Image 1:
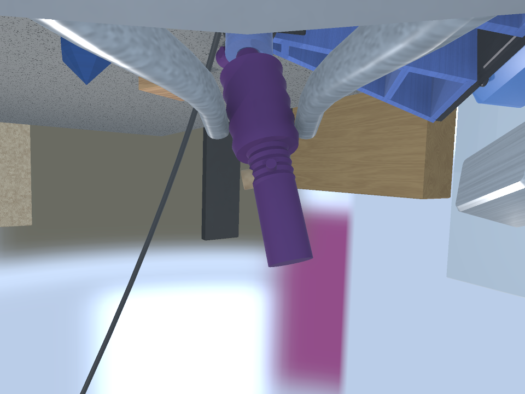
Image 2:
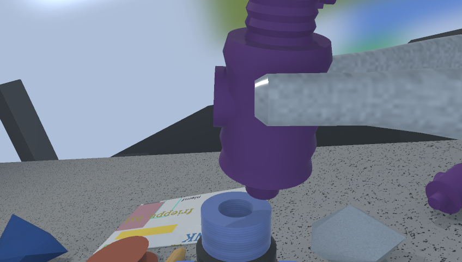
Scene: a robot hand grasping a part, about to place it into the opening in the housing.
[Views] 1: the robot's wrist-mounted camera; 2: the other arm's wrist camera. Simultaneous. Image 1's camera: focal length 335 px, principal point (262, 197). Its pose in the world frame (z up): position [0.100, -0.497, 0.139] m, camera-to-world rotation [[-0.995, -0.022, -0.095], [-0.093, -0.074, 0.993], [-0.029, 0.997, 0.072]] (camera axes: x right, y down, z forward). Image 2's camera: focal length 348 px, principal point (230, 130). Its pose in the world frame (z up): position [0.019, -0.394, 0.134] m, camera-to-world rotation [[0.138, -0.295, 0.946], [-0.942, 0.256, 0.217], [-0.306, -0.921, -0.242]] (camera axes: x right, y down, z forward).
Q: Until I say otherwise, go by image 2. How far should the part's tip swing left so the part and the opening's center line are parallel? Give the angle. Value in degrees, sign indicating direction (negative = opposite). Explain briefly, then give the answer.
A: Tip at (262, 189)
30 mm back along its center line: (275, 68)
If it were straight, that would be at (264, 62)
The difference has a component of 9.4 px right
At about 4.86 px/mm, that's 9.4 / 4.86 = 1.9 mm
Its tail end leans asin(1.9 / 30) = 4° that way, so its tip points left
Answer: -4
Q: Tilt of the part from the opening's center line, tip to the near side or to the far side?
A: Far side
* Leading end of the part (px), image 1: (247, 55)
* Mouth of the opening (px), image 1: (249, 55)
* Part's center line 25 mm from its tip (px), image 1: (260, 119)
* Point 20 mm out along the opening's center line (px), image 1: (248, 105)
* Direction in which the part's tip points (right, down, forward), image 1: [-0.18, -0.94, 0.29]
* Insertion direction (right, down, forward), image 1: [0.00, -0.97, 0.23]
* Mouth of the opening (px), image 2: (236, 207)
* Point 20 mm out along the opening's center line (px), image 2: (235, 129)
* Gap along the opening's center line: 4.9 mm
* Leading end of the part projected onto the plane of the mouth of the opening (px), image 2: (261, 207)
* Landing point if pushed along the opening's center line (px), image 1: (247, 43)
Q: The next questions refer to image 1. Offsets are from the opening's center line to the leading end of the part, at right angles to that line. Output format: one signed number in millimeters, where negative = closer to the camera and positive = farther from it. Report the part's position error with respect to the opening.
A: -6.2
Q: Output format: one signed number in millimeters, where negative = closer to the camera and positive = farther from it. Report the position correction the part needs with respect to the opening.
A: 6.2
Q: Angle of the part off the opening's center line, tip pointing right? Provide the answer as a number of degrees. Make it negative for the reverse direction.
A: -10
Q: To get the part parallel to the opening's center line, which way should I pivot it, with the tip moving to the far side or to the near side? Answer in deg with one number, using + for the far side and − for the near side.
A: -4
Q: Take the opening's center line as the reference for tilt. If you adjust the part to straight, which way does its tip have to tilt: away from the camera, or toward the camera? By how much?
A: Toward the camera, 4 degrees
